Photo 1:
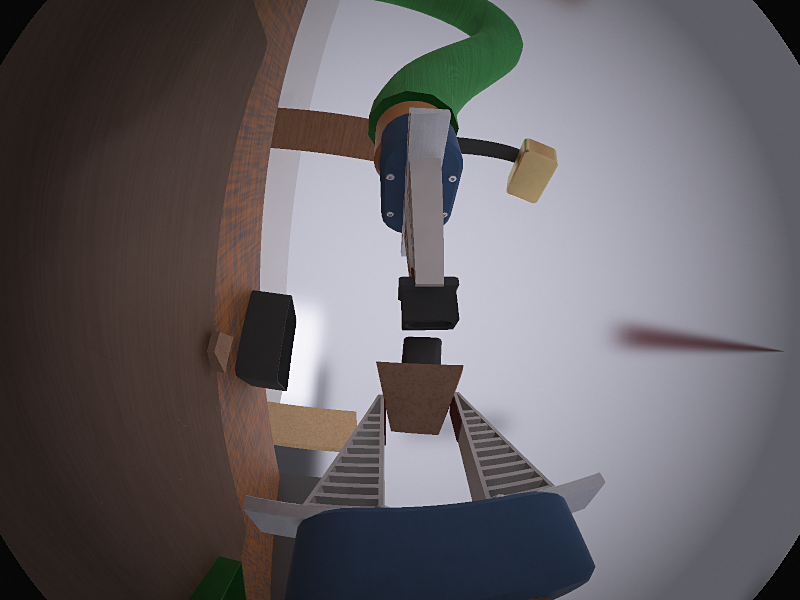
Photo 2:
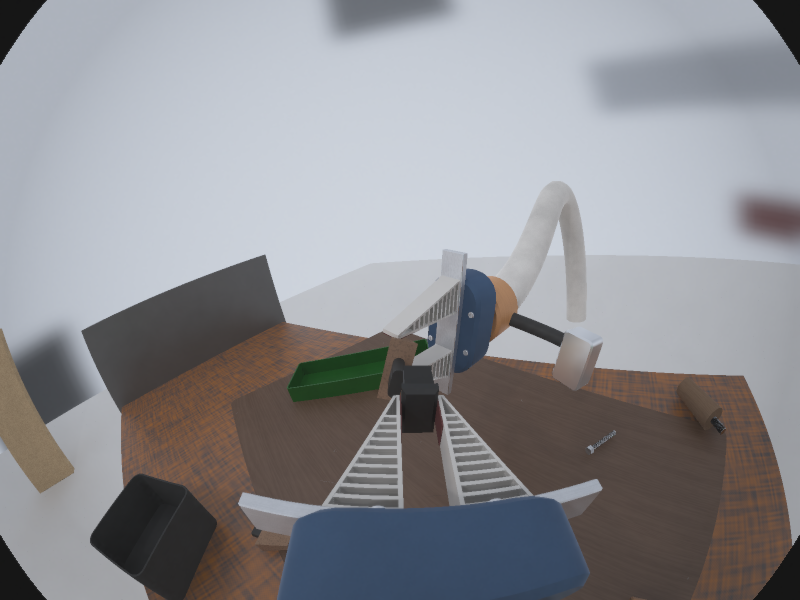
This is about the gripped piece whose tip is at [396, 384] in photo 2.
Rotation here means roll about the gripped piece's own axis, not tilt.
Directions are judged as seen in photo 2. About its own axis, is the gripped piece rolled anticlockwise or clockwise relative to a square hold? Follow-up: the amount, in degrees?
Clockwise, 11°
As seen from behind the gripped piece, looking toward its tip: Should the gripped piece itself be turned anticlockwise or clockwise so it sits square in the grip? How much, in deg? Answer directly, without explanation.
Clockwise, 11°
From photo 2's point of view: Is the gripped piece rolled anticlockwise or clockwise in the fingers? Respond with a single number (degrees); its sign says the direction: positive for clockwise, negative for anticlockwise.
11
